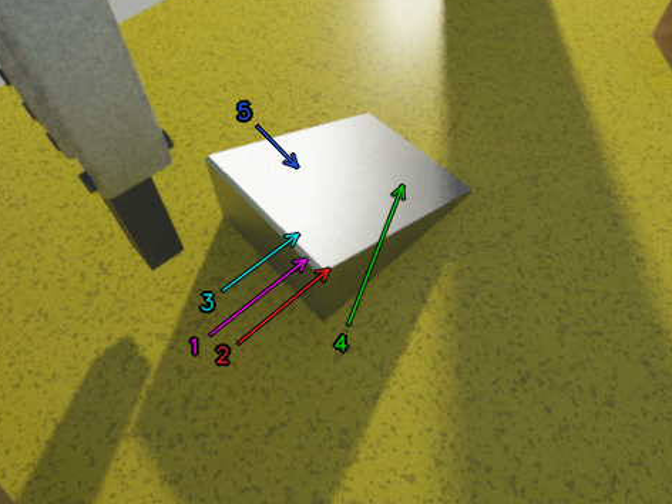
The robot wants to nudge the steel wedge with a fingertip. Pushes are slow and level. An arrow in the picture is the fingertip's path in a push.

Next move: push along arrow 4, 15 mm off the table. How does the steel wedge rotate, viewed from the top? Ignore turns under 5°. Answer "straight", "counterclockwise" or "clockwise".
counterclockwise
